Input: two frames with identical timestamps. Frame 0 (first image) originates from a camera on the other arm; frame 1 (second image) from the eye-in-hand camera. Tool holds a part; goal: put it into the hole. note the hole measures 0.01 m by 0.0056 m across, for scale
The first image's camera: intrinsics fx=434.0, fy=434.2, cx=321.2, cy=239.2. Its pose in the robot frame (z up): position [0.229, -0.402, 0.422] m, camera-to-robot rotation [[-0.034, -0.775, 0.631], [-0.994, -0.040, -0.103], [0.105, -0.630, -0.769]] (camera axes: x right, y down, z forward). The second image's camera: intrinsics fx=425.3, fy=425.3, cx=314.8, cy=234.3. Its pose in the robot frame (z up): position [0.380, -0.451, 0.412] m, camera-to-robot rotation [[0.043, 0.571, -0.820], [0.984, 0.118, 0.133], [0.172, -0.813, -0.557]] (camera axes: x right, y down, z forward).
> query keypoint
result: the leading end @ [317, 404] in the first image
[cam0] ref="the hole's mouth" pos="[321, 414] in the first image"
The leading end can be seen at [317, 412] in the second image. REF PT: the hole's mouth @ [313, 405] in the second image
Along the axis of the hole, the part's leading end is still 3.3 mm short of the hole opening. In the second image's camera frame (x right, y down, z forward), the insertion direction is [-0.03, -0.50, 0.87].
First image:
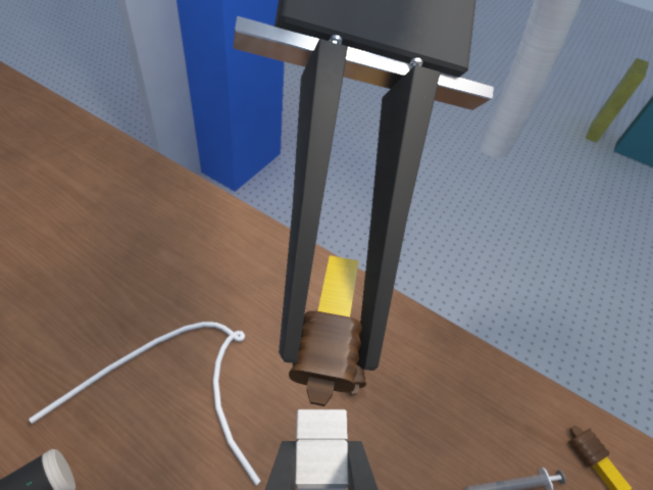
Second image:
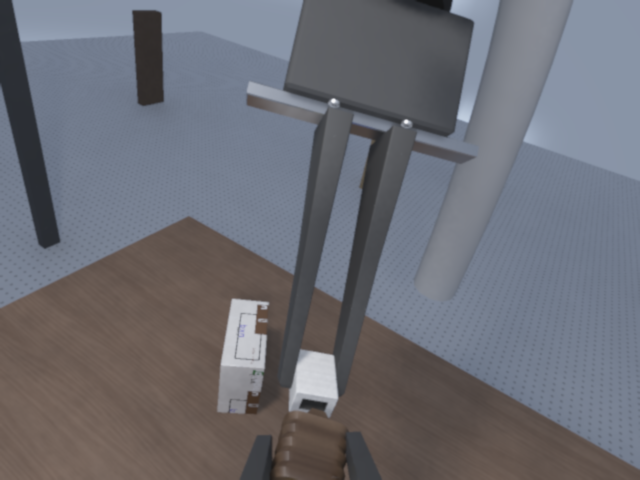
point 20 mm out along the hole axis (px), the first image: [321, 360]
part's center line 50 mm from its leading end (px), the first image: [339, 286]
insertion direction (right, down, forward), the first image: [0.00, 0.82, -0.57]
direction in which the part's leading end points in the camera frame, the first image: [-0.18, 0.80, -0.57]
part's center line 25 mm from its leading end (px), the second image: [307, 472]
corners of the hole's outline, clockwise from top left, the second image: [303, 399], [327, 403], [323, 411], [299, 408]
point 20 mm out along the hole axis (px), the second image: [314, 452]
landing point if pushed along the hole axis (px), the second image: [317, 405]
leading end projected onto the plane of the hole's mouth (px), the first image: [317, 413]

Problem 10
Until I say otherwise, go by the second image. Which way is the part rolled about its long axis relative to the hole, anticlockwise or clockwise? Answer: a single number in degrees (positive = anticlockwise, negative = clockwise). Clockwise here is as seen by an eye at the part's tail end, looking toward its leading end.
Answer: 2

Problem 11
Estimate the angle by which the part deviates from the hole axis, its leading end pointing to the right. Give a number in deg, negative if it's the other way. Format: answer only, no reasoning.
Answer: 10

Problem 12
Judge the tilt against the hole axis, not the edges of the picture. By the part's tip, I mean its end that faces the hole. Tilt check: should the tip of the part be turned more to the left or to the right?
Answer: left

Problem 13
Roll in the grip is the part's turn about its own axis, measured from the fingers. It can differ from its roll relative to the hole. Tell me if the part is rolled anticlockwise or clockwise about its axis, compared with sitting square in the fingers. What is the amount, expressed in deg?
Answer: clockwise, 15 deg

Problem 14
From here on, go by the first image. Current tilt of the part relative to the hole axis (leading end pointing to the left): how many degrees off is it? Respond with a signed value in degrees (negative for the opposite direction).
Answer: 11

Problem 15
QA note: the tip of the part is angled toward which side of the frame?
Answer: Left
